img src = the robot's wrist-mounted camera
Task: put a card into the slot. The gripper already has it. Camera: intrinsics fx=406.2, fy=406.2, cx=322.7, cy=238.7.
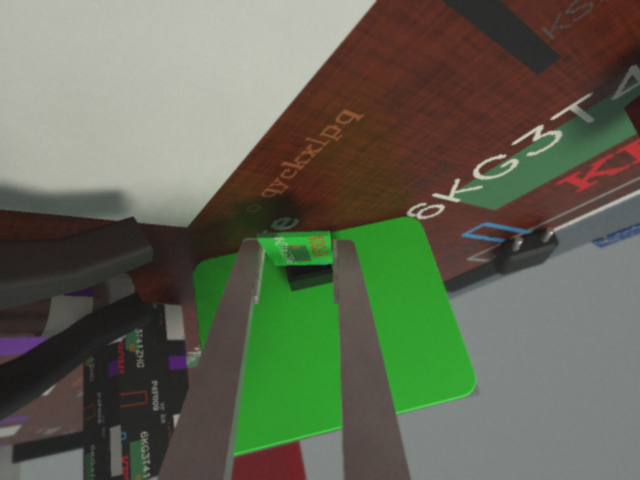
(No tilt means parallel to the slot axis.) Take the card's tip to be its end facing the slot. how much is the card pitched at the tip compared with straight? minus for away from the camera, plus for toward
-2°
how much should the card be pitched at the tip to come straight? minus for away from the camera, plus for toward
+2°
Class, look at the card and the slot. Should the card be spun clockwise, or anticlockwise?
anticlockwise
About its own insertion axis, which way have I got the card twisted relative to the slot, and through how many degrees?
Clockwise, through 13 degrees.
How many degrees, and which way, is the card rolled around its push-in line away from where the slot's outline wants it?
13° clockwise.
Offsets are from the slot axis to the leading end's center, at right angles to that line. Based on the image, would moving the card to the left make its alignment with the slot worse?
Yes
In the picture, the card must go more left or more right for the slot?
More right
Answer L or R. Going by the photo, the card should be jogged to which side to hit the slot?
R
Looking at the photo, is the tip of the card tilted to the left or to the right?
To the right.
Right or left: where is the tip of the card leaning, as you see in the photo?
right
